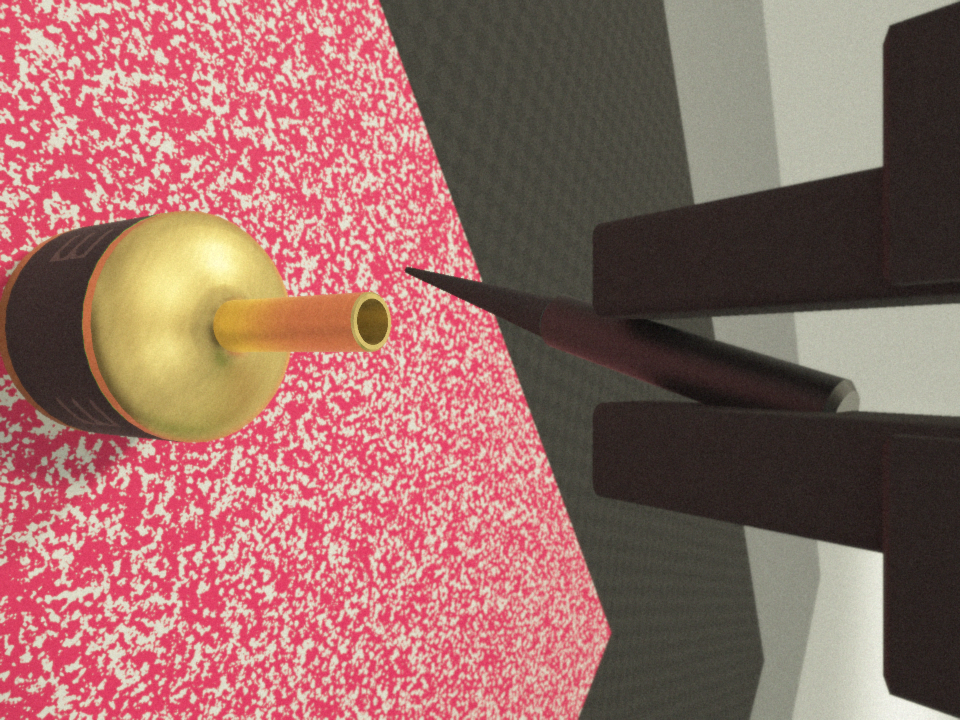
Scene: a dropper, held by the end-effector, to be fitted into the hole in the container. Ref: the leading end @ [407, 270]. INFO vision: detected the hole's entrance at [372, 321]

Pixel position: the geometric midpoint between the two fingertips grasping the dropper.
[622, 360]
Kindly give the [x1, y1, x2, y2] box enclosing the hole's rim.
[357, 298, 387, 344]
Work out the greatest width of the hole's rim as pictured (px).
46
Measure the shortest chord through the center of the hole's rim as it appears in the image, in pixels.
31
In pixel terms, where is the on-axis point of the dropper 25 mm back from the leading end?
[493, 298]
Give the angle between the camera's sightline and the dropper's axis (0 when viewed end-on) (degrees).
36
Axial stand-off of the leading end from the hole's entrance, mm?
7.1 mm
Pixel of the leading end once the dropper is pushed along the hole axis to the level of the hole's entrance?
[379, 272]
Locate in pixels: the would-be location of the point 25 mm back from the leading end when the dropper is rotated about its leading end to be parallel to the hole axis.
[521, 260]
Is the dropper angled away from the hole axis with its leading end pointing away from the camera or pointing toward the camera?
Away
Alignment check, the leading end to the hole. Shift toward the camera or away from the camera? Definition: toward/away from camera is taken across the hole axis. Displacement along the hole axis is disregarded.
Toward
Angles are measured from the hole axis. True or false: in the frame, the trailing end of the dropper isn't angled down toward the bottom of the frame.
False
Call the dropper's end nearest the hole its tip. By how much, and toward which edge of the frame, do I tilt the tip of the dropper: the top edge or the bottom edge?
14° toward the bottom edge
